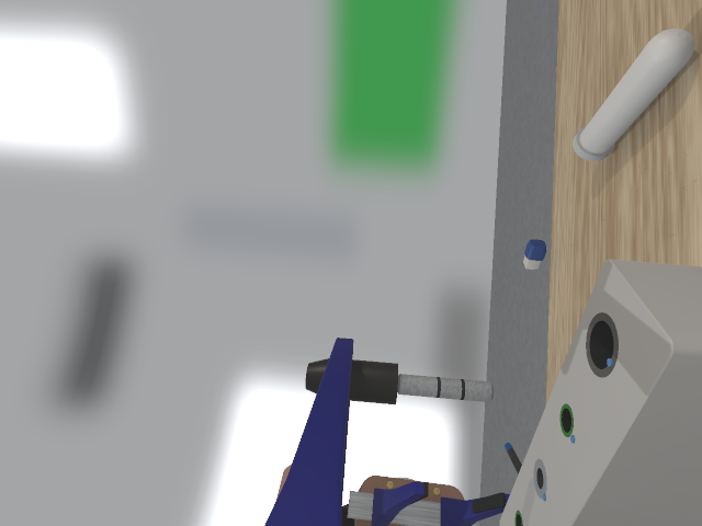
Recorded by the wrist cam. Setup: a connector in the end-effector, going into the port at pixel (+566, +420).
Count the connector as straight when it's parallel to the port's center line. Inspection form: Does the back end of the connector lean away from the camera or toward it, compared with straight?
The back end leans 2° toward the camera.

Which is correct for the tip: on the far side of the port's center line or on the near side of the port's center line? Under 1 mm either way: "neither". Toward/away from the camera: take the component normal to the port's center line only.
far side

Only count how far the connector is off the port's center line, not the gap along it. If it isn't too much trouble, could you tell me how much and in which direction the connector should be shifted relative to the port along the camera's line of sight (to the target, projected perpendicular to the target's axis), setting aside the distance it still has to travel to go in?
8.6 mm toward the camera

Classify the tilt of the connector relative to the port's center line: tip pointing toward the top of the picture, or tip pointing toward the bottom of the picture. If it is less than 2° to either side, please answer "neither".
neither

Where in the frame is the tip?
(491, 392)

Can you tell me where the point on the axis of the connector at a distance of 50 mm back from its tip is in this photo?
(334, 378)

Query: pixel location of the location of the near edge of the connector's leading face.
(493, 392)

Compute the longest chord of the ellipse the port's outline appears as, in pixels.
25 px

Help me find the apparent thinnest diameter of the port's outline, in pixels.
10 px

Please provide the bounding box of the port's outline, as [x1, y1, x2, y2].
[561, 407, 571, 432]

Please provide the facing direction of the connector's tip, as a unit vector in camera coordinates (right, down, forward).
[1.00, 0.07, -0.05]

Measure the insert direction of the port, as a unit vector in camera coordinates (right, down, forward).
[0.99, 0.09, -0.10]

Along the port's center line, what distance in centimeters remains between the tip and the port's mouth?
1.90 cm

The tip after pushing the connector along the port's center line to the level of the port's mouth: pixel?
(554, 399)

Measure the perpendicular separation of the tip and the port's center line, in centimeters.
1.02 cm
